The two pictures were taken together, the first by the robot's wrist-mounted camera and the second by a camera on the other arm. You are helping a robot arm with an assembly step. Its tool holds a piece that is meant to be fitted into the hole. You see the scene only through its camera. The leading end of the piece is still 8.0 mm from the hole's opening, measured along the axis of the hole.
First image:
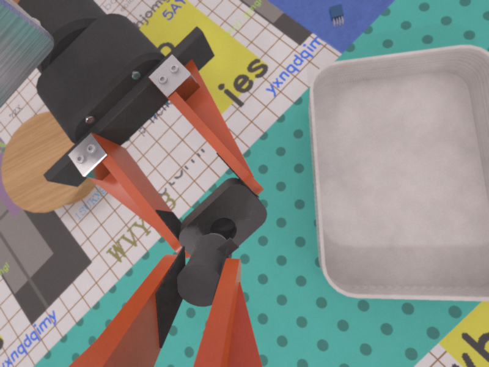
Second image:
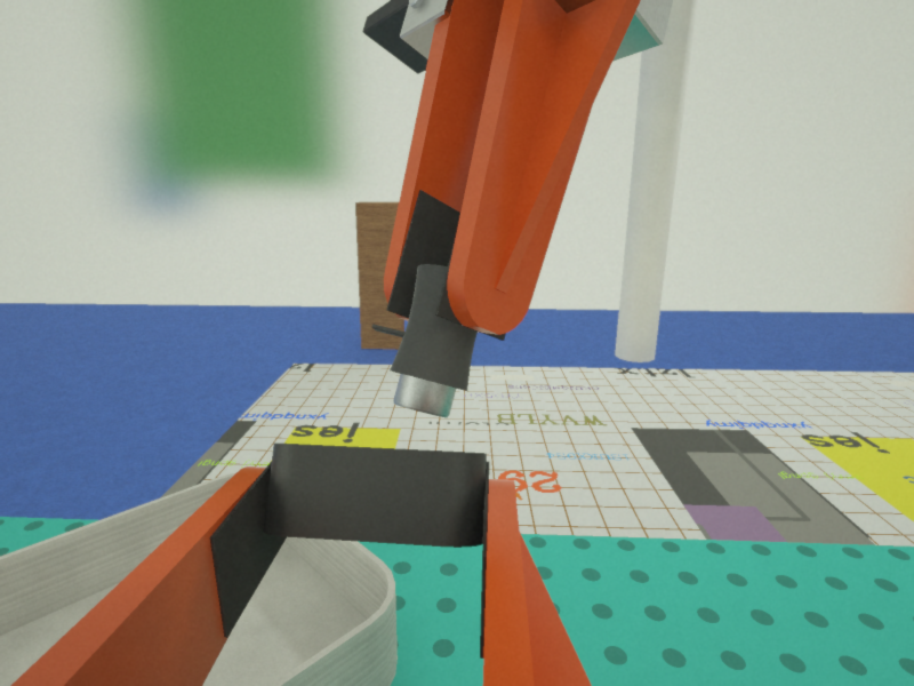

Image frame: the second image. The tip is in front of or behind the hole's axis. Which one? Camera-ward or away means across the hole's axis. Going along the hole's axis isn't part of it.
In front
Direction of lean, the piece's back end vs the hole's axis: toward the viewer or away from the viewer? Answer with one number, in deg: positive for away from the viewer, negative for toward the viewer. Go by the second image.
-8
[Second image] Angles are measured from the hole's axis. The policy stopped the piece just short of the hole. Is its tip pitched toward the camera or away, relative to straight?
Its tip is pitched away from the camera.
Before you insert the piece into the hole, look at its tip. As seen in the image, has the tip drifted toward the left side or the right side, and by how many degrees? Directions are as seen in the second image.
The left side, 11 degrees
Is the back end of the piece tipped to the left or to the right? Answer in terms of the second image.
right
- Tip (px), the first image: (215, 244)
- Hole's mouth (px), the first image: (223, 230)
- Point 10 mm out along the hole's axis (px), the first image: (225, 239)
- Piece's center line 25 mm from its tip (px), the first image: (202, 279)
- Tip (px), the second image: (420, 410)
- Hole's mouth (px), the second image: (391, 448)
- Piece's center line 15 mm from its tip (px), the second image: (439, 340)
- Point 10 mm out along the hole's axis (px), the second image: (395, 399)
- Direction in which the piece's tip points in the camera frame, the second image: [-0.25, 0.96, -0.10]
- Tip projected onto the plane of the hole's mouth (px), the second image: (418, 450)
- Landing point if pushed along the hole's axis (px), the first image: (214, 237)
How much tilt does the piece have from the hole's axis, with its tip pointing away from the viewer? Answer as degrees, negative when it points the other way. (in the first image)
-2
